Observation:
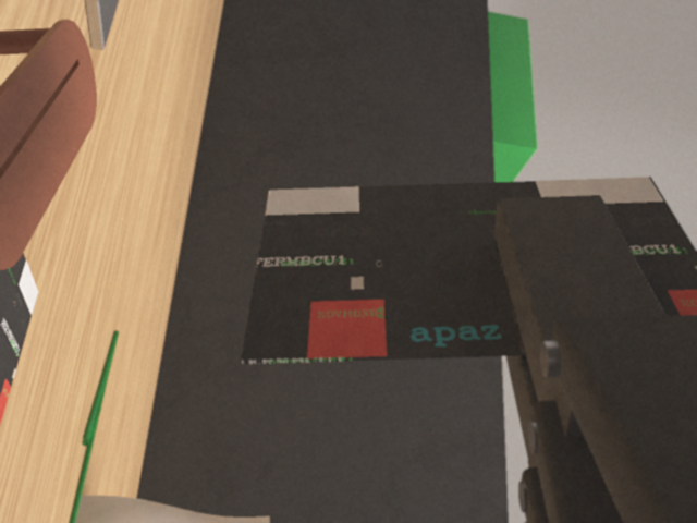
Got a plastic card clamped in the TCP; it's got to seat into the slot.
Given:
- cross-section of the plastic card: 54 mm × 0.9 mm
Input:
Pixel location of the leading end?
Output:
[257, 264]

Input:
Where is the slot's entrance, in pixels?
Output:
[40, 115]

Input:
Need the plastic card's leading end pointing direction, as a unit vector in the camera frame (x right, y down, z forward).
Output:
[-1.00, 0.03, 0.03]

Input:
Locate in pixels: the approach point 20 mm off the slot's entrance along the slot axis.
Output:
[150, 109]

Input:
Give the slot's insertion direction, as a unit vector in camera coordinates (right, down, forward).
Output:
[-1.00, 0.06, -0.01]

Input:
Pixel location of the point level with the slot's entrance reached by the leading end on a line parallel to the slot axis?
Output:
[71, 275]

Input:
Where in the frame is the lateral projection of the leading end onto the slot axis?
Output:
[240, 104]

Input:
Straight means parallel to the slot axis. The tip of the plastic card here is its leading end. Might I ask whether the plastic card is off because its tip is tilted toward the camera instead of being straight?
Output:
No

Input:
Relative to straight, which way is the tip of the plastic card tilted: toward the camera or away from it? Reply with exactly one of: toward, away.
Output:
away

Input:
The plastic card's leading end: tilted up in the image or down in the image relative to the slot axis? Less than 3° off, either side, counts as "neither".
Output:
neither

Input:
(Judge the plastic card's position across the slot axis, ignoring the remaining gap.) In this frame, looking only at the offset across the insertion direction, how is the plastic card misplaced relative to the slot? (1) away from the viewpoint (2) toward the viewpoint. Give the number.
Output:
1

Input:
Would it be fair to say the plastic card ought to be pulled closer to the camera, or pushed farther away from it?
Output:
pulled

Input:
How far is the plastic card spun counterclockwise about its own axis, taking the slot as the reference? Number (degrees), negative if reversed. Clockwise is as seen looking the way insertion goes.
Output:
1.5
